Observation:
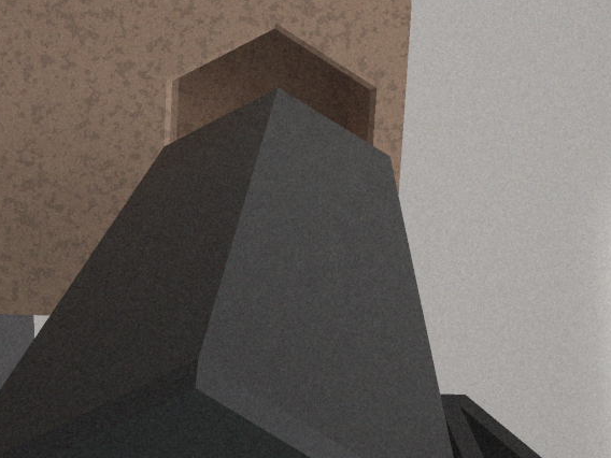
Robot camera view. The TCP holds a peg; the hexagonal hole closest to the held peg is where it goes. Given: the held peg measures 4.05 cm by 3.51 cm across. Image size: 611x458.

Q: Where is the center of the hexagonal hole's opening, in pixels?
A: (268, 143)
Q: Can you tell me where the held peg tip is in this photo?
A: (274, 211)
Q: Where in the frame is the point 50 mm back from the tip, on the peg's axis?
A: (247, 354)
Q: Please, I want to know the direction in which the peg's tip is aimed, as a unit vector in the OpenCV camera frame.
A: [0.08, -0.18, 0.98]
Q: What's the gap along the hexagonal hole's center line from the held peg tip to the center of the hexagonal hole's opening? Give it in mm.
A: Unclear from nearly end-on: about 22 to 42 mm. A side view would help.
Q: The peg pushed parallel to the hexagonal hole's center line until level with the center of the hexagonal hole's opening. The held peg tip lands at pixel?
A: (266, 167)
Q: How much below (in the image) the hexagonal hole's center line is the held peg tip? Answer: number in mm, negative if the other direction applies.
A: 4.7
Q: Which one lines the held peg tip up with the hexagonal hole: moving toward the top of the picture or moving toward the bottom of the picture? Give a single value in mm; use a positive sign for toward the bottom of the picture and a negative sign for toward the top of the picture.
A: -4.7
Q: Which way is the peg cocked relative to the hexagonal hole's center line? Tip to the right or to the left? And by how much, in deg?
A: right, 6°
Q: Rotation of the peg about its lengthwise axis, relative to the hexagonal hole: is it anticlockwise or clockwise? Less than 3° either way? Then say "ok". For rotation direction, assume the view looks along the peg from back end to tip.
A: ok
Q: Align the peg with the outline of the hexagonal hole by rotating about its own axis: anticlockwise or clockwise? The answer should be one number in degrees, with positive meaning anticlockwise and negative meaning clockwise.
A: -1
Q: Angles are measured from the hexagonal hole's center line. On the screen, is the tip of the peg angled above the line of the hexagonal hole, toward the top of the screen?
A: Yes
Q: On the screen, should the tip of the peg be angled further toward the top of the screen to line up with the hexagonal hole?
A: No
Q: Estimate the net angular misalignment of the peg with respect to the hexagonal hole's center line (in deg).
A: 7°
